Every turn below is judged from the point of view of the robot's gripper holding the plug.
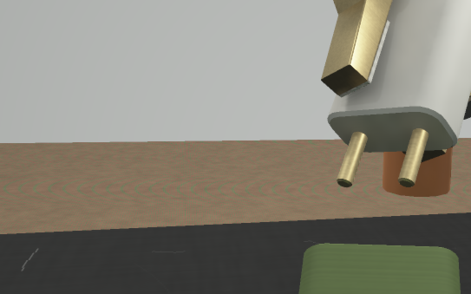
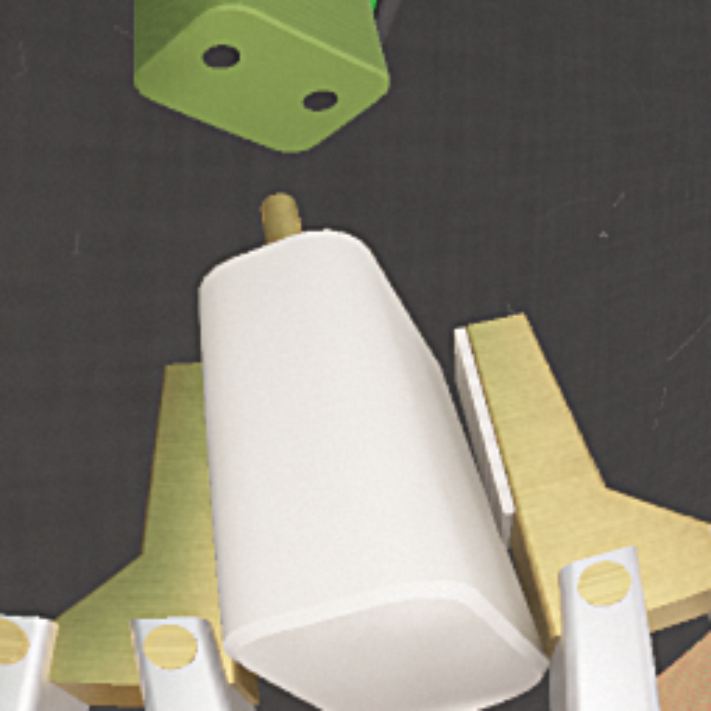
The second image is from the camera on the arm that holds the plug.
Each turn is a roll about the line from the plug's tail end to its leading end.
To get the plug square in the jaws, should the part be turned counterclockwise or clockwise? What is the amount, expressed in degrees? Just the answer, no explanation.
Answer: Clockwise, 16°

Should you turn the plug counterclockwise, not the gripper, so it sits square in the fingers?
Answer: No
